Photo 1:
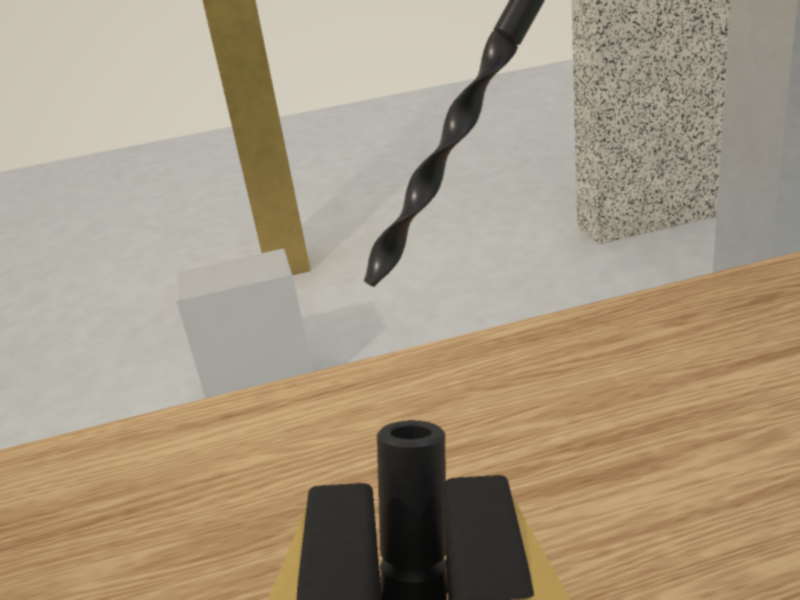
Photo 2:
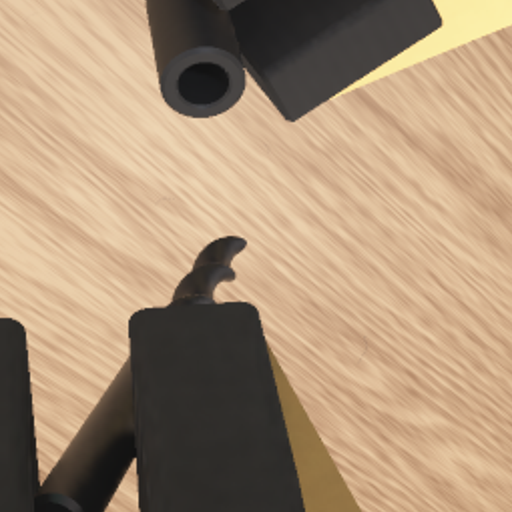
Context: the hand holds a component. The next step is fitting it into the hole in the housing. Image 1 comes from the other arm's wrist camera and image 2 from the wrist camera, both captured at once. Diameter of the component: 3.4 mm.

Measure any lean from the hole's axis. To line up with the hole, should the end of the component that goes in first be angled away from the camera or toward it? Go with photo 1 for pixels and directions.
away
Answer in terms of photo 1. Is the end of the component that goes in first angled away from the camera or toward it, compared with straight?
toward
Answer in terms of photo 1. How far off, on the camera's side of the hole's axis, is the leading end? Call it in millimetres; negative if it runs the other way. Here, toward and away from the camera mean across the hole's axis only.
-2
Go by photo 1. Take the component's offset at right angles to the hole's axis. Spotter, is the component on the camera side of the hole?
No
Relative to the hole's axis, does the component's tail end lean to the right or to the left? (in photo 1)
right
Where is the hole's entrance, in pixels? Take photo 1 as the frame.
[410, 430]
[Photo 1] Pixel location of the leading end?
[369, 283]
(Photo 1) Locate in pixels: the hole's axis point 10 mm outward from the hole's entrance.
[409, 345]
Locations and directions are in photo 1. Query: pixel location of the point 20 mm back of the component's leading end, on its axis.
[458, 123]
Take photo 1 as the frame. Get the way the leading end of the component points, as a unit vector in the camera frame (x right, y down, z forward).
[-0.49, 0.87, 0.10]
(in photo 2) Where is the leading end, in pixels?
[227, 248]
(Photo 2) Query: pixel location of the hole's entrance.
[203, 85]
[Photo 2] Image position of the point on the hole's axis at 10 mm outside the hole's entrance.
[218, 153]
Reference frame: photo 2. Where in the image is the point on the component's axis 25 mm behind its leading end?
[169, 342]
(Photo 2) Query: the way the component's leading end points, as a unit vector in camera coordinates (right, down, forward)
[0.28, -0.06, 0.96]
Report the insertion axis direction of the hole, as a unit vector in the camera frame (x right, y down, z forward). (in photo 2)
[-0.02, -0.49, 0.87]
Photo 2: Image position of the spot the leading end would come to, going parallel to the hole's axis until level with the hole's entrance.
[203, 128]
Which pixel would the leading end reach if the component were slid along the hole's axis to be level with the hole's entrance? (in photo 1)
[373, 425]
